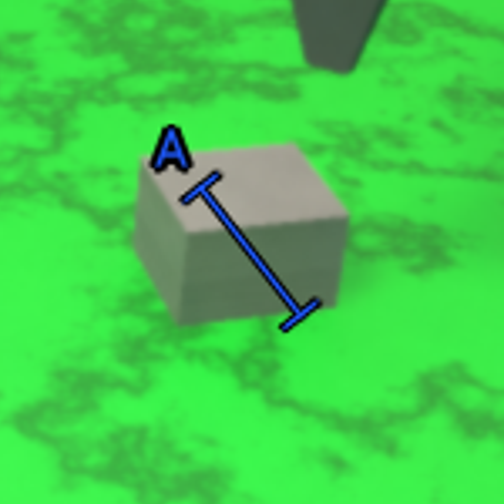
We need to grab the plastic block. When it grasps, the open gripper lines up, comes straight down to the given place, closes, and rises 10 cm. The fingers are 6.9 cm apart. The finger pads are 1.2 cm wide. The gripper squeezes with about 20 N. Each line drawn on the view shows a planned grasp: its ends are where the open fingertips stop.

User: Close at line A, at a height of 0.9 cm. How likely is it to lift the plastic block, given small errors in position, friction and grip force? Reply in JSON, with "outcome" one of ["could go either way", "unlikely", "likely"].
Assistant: {"outcome": "likely"}
